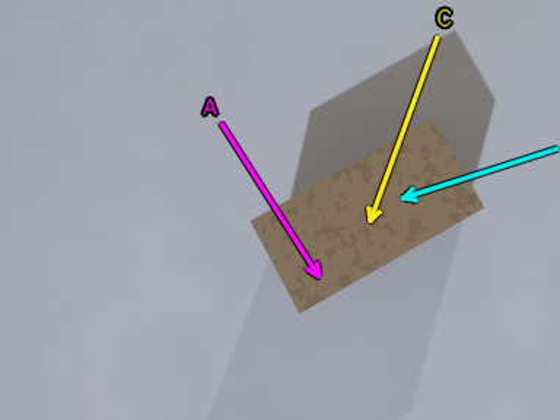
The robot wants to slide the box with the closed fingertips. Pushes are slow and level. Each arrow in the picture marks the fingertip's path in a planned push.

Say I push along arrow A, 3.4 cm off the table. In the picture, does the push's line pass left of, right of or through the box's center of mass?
Left of it

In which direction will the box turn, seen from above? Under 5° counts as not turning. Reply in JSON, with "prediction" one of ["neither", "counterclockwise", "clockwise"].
{"prediction": "counterclockwise"}
